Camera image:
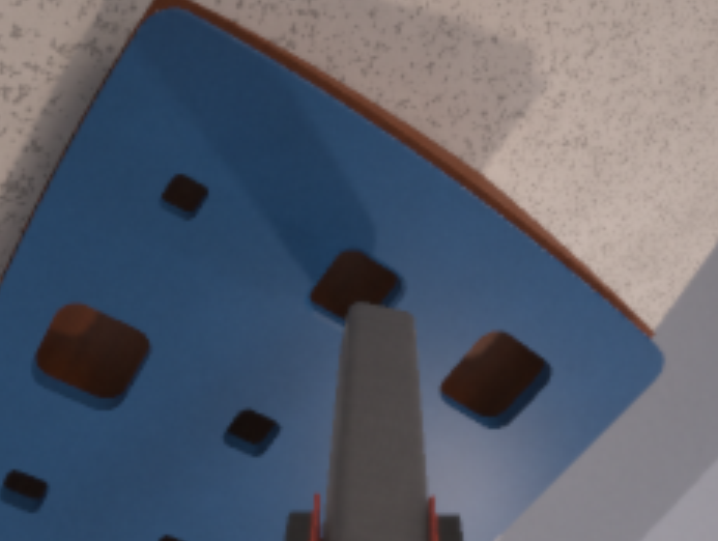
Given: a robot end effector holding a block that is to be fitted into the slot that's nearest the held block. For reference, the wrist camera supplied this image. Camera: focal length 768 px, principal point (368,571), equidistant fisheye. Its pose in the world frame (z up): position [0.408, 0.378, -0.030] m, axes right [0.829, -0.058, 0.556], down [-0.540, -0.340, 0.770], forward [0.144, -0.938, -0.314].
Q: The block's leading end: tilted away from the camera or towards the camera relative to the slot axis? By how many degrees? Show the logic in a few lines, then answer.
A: Leading end at (377,334)
50 mm back along its center line: (375,471)
If it were straight, that would be at (427,471)
The difference has a component of 14.4 px towards the camera
At about 4.59 px/mm, that's 14.4 / 4.59 = 3.1 mm
Its rear end leans asin(3.1 / 50) = 4° that way, so its leading end points away from the camera
So: 4 deg away
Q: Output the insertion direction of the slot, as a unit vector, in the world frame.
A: [0.35, -0.40, -0.85]
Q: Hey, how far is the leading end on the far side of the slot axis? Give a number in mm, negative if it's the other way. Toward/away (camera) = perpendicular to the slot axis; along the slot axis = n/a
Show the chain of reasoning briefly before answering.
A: Leading end at (377,334), slot at (355,294)
Gap along the axis ≈ 14.0 mm
Pushed straight in, it lands at (366,307)
Its miss has a component of 16.5 px away from the camera
Scale that way ≈ 3.77 px/mm
Offset = 16.5 / 3.77 = 4.4 mm
So: 4.4
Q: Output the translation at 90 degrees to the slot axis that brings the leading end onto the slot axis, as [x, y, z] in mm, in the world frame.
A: [-1.3, 3.7, -2.3]
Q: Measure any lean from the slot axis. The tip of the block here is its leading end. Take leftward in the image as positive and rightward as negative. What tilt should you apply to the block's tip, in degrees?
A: 9°
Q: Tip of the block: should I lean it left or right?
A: Left.
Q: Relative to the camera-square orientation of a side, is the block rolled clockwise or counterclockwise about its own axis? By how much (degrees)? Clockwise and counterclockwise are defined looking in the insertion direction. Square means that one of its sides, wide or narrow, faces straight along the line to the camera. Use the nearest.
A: 12 deg clockwise
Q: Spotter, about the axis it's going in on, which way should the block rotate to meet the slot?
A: Clockwise
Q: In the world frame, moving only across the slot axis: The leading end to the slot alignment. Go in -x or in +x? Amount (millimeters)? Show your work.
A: Move right ≈ -1.3 mm, along [0.94, 0.16, 0.31]
Move away from the camera ≈ -4.4 mm, along [0.01, -0.90, 0.43]
x: -1.3 × 0.94 + -4.4 × 0.01 = -1.3 mm
So: 1.3 mm -x
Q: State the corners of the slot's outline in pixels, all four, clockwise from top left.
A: (347,244), (409,283), (363,340), (302,305)
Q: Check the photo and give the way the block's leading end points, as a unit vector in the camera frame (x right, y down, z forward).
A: [0.02, -0.71, 0.71]
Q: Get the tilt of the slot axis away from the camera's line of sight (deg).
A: 26
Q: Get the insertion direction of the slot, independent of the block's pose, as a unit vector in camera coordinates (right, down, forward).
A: [-0.16, -0.70, 0.69]
